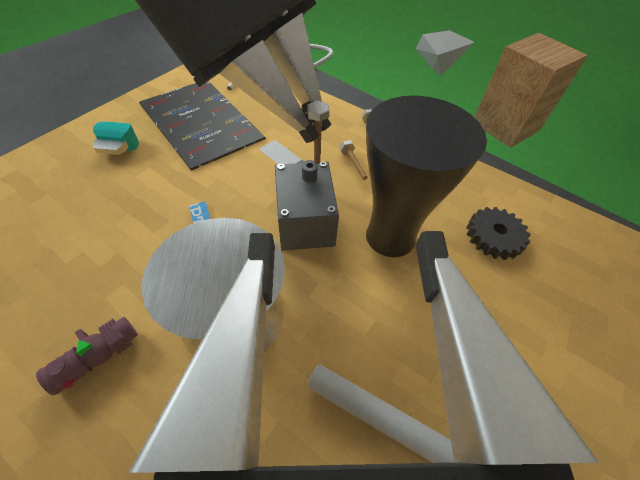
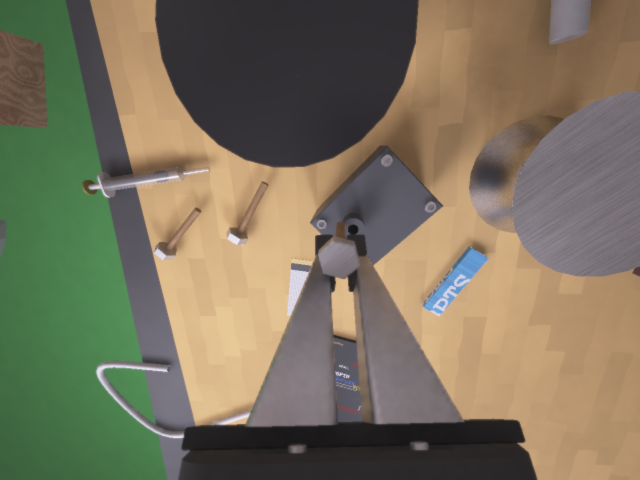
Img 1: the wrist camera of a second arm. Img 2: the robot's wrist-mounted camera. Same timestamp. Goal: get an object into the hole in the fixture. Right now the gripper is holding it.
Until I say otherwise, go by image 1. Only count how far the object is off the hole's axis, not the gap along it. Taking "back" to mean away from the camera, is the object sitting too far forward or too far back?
too far back
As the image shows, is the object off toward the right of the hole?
Yes
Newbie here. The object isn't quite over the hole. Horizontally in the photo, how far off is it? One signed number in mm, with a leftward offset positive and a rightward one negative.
-5.9 mm
